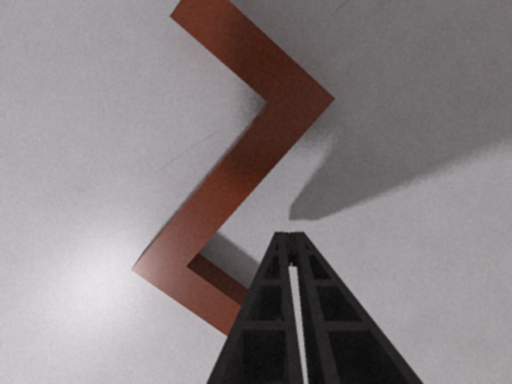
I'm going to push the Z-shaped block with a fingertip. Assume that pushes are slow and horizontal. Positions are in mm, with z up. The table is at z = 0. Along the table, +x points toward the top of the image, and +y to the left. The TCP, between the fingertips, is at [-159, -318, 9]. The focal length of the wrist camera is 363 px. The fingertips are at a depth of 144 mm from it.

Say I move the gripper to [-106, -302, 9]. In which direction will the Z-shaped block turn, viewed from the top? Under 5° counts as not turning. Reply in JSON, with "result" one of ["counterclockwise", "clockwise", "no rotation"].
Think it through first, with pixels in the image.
The push goes from [289, 237] to [248, 102].
In the image, it goes mostly up.
The center of mass is at [226, 185].
The push's line passes right of the center of mass.
Pushing up, right of the center of mass, turns it counterclockwise.
Answer: {"result": "counterclockwise"}

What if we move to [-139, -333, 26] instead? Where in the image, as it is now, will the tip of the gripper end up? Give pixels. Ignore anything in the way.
[340, 208]

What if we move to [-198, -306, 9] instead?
[258, 320]

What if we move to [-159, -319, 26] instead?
[294, 259]

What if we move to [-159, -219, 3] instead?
[50, 229]
